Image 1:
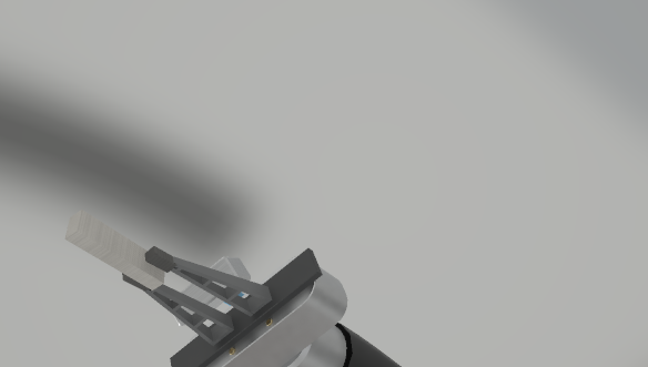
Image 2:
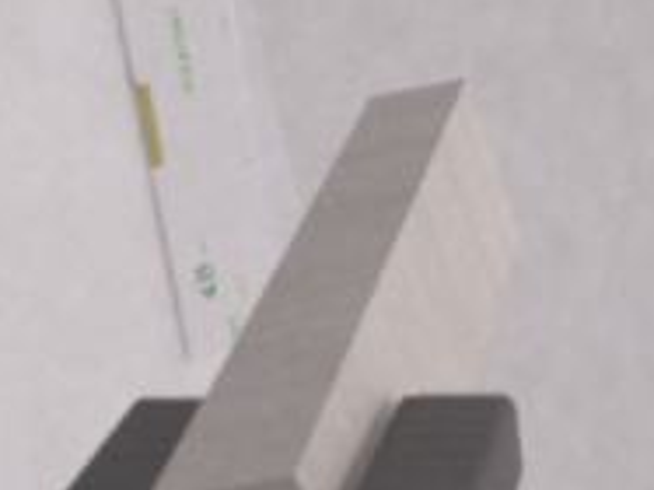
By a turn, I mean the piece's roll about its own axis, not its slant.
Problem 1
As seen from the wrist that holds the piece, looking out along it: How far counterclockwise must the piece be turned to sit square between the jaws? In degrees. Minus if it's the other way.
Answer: -11
